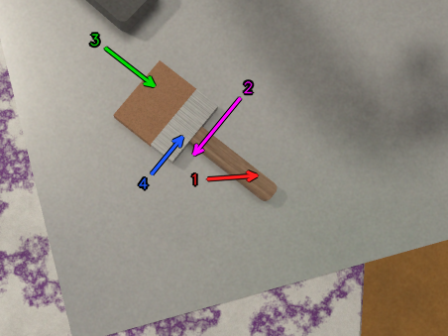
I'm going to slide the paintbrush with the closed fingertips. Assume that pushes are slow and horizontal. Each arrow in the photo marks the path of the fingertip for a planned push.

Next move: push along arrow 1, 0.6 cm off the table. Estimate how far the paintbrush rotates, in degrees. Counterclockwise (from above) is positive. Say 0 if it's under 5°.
14
